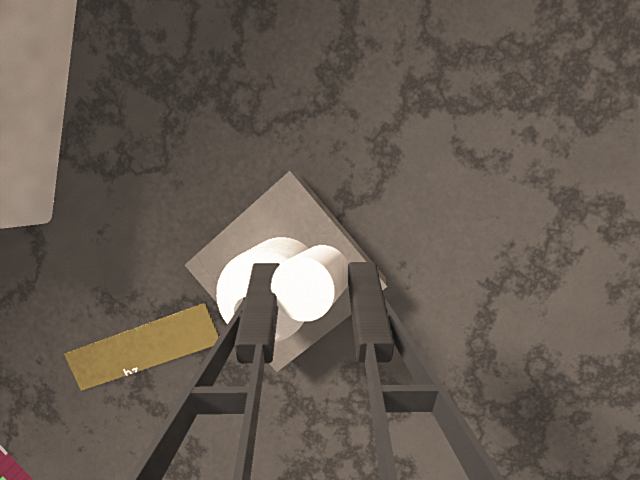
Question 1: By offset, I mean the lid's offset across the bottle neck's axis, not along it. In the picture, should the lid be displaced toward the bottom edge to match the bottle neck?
Yes
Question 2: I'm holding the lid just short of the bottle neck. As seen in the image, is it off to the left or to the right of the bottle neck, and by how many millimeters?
To the right, 32.4 mm
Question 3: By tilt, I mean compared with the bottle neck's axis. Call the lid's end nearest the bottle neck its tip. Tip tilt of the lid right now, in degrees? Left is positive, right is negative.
-9°
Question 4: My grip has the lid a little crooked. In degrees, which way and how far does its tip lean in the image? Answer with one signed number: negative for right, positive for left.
-9°
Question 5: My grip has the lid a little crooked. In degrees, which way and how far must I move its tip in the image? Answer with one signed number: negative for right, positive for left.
9°
